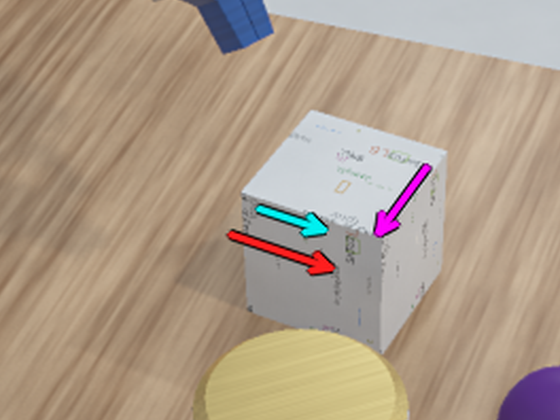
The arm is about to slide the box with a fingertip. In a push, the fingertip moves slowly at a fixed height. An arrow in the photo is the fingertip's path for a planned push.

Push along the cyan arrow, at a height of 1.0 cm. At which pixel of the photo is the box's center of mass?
(345, 232)

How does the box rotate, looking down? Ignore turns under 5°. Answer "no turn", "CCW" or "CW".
CW
